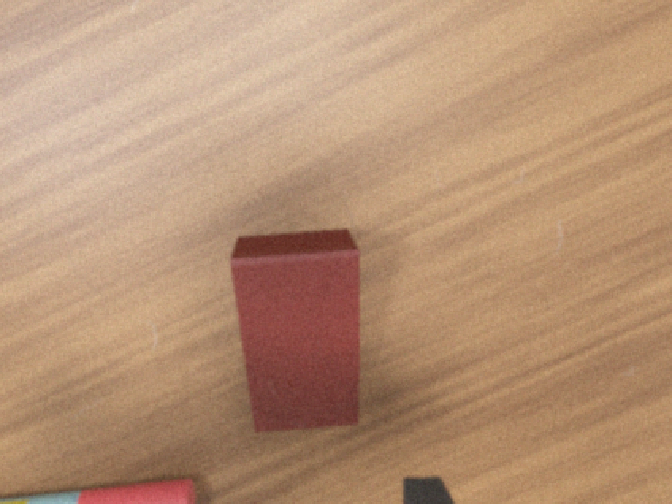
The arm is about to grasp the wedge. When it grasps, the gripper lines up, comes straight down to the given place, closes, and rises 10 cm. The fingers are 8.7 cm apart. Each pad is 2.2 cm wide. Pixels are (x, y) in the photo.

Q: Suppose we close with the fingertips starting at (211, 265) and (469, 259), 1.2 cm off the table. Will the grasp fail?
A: No.
